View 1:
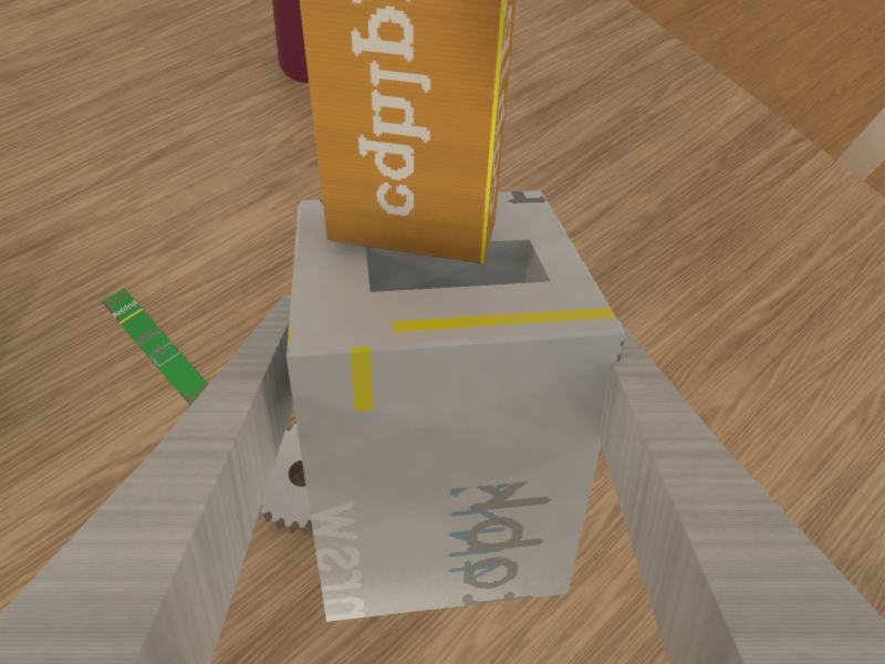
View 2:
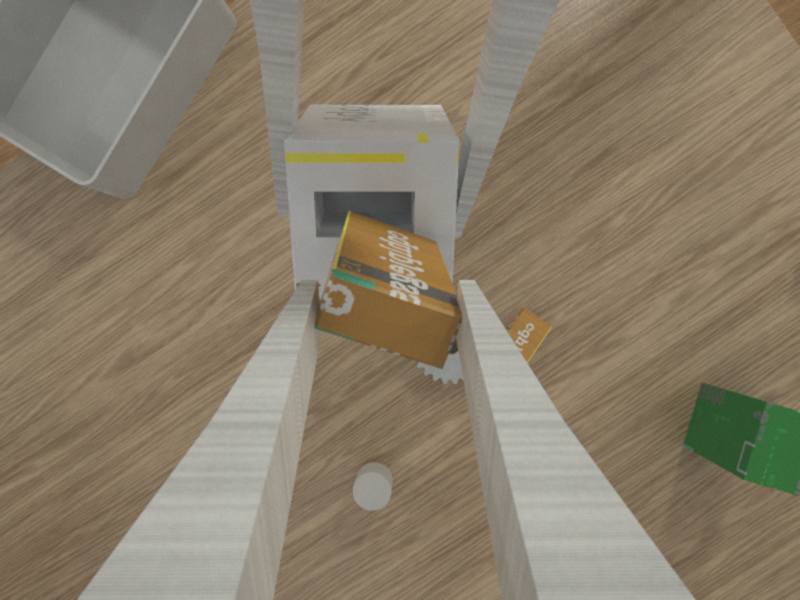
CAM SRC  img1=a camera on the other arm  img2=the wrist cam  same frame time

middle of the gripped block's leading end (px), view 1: (412, 234)
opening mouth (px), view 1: (455, 264)
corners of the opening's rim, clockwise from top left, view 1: (365, 247), (529, 239), (550, 281), (369, 292)
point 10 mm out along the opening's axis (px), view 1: (457, 205)
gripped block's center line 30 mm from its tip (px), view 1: (411, 47)
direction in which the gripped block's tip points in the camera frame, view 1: [-0.02, 0.72, 0.69]
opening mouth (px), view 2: (364, 214)
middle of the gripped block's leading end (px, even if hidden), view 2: (385, 244)
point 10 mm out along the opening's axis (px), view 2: (363, 227)
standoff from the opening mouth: 0.12 cm
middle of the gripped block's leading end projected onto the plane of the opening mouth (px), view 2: (386, 243)
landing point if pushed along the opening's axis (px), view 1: (413, 240)
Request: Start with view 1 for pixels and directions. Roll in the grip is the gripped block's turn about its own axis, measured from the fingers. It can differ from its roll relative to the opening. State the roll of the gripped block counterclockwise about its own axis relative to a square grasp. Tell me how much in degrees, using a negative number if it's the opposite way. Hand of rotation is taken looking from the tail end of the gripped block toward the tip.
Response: -20
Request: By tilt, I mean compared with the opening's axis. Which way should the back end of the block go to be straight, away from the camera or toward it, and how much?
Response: Away from the camera, 8 degrees.
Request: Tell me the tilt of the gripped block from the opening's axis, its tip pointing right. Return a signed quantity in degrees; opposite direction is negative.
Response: 0
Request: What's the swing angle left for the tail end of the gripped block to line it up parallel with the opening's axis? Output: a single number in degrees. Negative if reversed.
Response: 0
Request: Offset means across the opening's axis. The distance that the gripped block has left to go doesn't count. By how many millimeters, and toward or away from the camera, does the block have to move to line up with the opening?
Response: 7.4 mm toward the camera.
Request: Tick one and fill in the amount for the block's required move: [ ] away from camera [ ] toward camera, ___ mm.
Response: Toward camera, 7.4 mm
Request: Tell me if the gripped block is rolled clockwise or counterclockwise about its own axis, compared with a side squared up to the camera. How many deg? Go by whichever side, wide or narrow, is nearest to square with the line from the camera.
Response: clockwise, 14°
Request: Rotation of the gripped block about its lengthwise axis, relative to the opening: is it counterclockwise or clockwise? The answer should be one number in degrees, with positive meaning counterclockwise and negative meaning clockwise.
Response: -20
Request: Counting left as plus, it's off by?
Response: 6.7 mm
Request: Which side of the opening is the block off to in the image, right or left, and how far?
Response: Left, 6.7 mm
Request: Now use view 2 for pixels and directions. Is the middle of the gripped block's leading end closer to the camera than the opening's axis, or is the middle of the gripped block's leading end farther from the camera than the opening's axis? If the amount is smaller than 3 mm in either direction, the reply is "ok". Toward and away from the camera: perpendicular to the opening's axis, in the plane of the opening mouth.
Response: farther
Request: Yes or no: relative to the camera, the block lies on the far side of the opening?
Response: Yes
